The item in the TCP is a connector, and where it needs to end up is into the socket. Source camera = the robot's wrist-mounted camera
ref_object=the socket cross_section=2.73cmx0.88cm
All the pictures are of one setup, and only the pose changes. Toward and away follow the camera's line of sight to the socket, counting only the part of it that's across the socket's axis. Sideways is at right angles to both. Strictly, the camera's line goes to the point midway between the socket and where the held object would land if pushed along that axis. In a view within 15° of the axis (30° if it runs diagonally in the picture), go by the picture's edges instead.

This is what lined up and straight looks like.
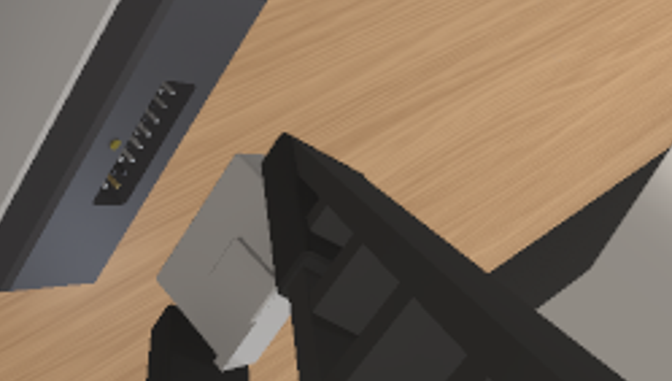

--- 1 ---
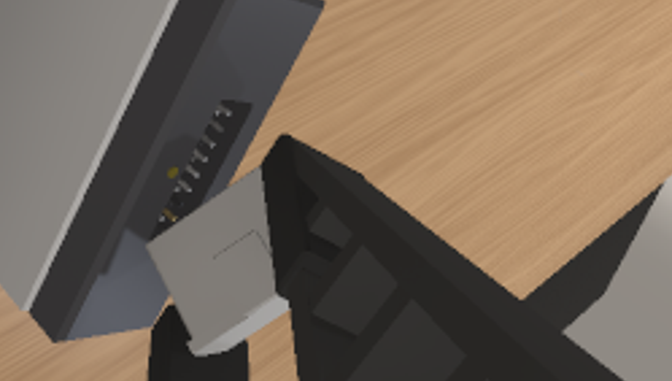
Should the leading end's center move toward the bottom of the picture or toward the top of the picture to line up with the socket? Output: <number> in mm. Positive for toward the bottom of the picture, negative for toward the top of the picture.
-1.9
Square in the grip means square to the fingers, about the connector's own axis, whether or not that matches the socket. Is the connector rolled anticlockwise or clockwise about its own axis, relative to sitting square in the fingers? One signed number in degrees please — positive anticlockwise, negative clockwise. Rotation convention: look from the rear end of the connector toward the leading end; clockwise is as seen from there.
-21
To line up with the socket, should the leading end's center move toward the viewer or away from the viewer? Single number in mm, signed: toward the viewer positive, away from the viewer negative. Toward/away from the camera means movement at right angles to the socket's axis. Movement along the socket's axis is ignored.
+3.1
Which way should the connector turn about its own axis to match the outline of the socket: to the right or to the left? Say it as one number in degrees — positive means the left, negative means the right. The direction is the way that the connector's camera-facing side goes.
+20
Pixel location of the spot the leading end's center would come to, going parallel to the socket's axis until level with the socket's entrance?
(201, 187)
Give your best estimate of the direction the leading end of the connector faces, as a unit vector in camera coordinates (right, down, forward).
[-0.45, -0.77, 0.44]

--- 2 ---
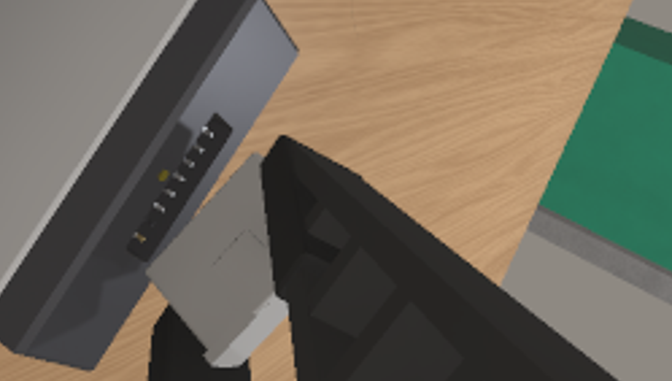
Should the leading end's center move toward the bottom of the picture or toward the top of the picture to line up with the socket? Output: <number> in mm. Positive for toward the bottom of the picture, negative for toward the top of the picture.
-1.5
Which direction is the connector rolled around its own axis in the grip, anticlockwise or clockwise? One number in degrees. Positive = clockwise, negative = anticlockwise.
+18
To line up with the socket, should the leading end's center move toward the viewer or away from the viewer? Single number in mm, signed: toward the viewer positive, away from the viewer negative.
+2.2
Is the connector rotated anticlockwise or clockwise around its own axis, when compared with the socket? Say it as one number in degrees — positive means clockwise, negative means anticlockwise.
-4
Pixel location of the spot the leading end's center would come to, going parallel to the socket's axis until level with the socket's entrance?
(181, 199)
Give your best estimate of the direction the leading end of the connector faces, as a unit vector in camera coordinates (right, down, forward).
[-0.60, -0.61, 0.52]

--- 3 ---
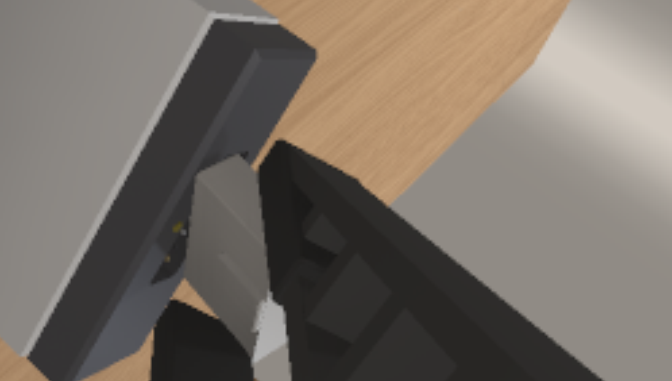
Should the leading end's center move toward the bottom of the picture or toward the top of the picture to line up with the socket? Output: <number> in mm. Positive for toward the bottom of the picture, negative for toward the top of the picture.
+1.2
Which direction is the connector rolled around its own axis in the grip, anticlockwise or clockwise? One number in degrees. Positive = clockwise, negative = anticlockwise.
-32
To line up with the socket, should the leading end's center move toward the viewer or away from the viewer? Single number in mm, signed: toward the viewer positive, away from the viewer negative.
-2.3
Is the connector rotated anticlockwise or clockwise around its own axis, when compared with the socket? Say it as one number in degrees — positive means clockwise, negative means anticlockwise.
-32
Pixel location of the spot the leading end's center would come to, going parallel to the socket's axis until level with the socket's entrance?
(199, 210)
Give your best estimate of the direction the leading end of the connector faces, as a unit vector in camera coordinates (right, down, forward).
[-0.60, -0.61, 0.52]

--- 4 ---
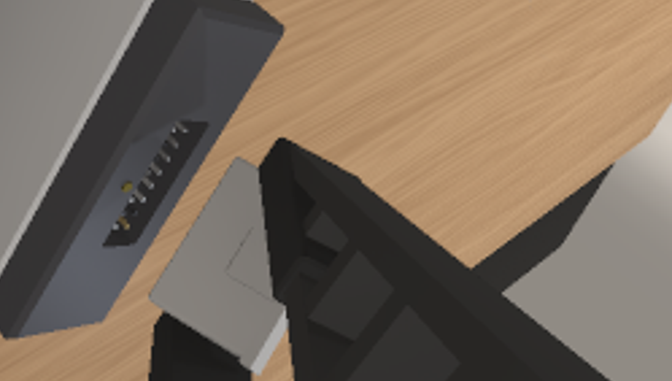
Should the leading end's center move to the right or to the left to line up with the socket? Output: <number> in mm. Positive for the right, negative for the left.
+0.1
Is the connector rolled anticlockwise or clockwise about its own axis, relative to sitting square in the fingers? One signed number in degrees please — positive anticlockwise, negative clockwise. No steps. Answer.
-31
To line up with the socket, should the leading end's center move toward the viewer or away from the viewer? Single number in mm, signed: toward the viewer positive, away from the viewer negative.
-0.1
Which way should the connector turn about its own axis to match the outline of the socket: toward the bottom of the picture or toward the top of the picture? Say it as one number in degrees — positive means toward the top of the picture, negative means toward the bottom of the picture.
-30
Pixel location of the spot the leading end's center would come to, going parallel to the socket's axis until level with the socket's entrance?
(154, 185)
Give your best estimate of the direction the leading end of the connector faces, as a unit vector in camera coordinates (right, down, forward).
[-0.83, -0.44, 0.35]

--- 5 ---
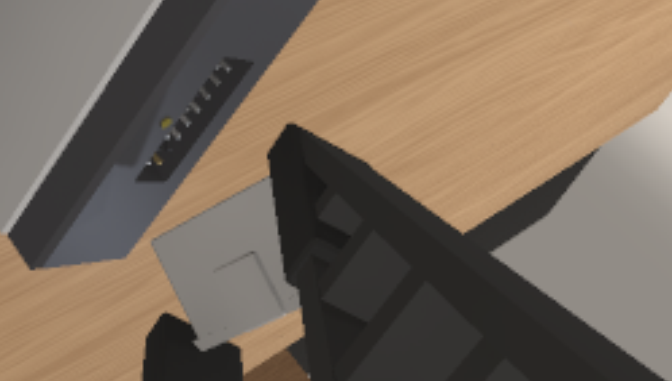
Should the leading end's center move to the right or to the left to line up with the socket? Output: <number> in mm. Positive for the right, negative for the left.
+4.7
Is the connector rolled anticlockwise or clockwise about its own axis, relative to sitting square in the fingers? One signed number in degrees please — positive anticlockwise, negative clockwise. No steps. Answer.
+4
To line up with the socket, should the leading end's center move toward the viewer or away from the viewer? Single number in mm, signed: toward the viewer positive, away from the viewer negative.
+1.9
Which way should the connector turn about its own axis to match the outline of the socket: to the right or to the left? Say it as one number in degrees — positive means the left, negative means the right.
0
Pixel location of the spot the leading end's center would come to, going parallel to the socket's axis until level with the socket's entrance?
(174, 145)
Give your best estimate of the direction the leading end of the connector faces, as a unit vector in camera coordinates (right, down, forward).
[-0.46, -0.88, 0.10]

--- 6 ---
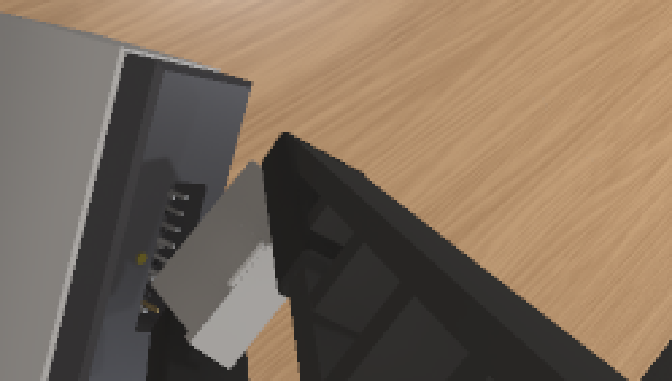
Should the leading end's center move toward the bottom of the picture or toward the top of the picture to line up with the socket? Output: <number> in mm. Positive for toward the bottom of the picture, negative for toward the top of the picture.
+7.2
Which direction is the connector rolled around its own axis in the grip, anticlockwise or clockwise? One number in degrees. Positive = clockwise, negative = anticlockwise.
+17
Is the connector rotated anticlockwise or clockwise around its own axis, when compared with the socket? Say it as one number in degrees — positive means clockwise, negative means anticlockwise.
+25
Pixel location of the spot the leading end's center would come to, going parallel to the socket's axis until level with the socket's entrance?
(189, 220)
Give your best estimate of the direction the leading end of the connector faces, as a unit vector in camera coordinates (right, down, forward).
[-0.40, -0.28, 0.87]

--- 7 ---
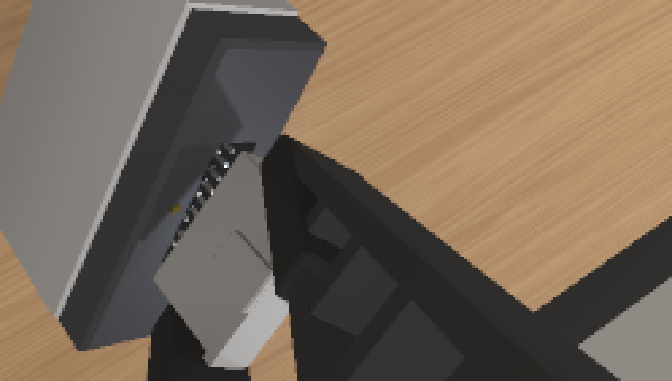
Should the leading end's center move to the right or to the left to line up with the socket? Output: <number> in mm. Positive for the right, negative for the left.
+1.1
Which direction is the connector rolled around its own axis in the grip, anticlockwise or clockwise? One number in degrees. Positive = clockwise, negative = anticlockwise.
+7
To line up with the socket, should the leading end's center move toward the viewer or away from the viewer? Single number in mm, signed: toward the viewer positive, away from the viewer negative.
-3.2
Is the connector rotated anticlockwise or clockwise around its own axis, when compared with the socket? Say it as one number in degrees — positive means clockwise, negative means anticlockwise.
+17
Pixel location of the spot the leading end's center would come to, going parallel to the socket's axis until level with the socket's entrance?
(196, 201)
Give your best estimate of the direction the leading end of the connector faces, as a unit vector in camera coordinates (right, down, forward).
[-0.53, -0.55, 0.65]
